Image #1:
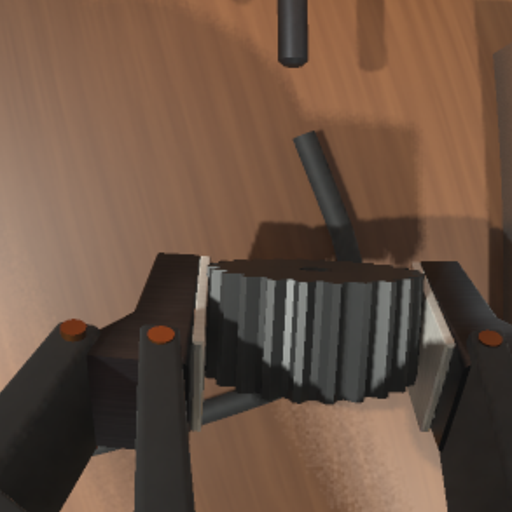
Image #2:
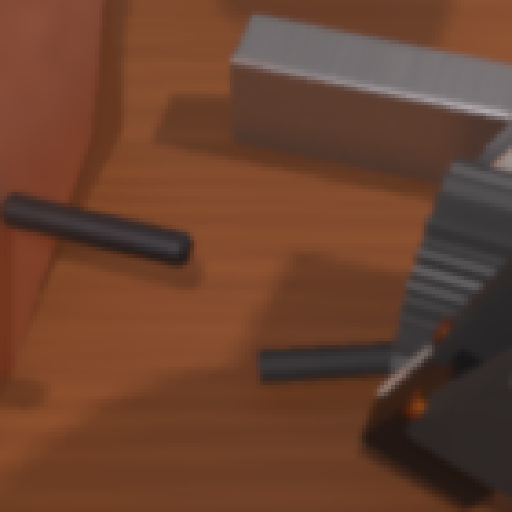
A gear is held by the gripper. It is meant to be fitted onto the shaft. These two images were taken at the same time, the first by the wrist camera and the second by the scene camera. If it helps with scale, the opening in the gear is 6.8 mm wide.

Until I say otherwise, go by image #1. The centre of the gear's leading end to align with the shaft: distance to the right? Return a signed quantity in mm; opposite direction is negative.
-5
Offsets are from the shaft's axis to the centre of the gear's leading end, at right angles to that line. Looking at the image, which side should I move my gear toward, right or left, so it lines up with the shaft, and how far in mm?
Left, 5 mm
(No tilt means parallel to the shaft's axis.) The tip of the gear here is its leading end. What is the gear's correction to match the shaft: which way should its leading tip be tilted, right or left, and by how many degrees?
Left, 2 degrees
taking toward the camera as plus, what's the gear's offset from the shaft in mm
+2 mm
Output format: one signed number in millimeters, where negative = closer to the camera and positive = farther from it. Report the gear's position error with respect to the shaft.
-2
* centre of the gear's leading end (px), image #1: [315, 269]
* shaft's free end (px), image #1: [293, 65]
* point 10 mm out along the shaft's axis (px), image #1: [293, 111]
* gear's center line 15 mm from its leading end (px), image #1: [311, 340]
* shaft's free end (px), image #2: [189, 251]
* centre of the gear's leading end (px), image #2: [426, 277]
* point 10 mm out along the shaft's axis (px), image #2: [242, 264]
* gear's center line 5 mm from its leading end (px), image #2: [454, 285]
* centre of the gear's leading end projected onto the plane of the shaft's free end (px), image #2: [196, 223]
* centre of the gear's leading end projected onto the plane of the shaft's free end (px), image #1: [314, 62]
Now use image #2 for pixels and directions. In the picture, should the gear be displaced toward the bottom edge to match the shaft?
Yes
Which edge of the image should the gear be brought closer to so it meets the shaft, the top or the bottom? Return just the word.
bottom
